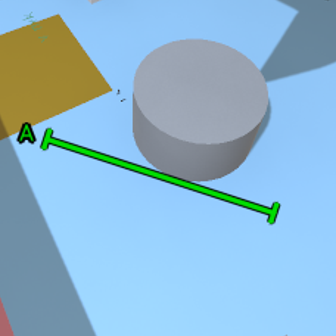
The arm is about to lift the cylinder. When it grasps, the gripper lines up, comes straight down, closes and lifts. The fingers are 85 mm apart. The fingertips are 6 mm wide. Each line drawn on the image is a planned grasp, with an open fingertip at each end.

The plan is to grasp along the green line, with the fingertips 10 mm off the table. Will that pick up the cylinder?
No
